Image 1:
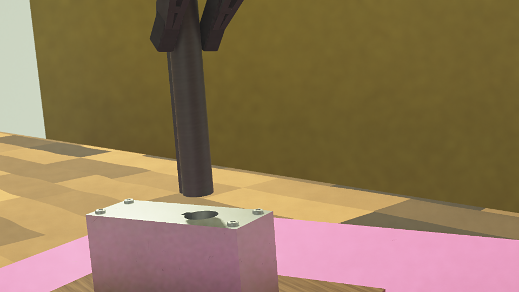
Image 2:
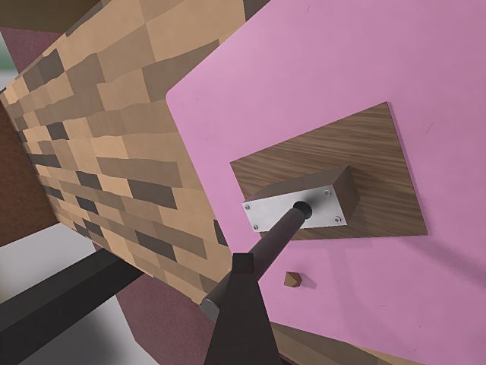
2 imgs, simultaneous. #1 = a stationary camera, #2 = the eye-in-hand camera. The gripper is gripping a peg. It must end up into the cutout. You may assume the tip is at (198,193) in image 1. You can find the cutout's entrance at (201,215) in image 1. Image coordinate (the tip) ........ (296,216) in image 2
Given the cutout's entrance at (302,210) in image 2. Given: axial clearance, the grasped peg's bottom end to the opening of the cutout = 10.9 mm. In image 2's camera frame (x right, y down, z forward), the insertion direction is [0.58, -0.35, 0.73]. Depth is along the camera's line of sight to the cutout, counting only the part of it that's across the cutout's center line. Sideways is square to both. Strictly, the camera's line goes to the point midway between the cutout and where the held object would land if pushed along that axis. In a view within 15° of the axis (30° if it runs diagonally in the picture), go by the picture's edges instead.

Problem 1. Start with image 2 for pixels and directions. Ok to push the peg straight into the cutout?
Yes. It's lined up and straight, so slide it straight in.
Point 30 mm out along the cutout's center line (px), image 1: (196,156)
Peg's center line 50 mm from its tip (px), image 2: (265,252)
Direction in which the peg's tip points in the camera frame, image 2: [0.58, -0.36, 0.73]
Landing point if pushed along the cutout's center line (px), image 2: (301,210)
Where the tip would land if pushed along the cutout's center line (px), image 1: (200,214)
